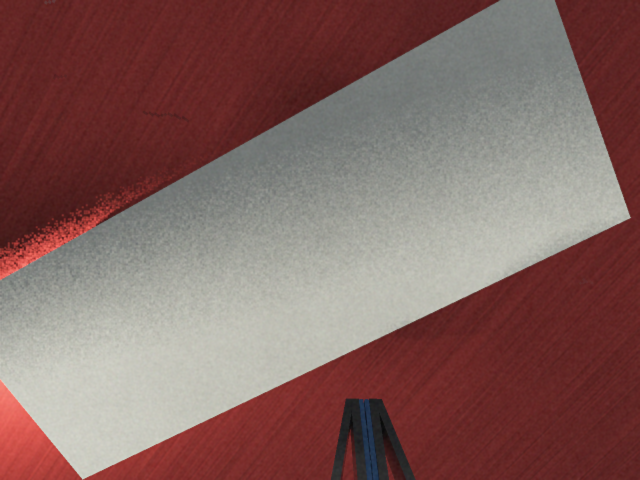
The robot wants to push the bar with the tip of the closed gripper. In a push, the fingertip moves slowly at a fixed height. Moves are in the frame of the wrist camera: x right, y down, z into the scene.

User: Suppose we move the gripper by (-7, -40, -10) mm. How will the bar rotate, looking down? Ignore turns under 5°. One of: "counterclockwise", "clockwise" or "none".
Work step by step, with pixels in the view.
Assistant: The push goes from (362, 407) to (334, 234).
In the view, it goes mostly up.
The center of mass is at (285, 243). Projected to the push's height, it's at (282, 252).
The push's line passes right of the center of mass.
Pushing up, right of the center of mass, turns it counterclockwise.
Answer: counterclockwise

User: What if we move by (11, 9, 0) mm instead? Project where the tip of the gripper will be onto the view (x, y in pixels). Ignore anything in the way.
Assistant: (408, 448)

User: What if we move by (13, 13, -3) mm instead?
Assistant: (423, 469)

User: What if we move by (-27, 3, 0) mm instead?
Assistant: (245, 421)

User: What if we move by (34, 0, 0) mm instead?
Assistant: (508, 407)

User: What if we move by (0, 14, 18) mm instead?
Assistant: (356, 433)
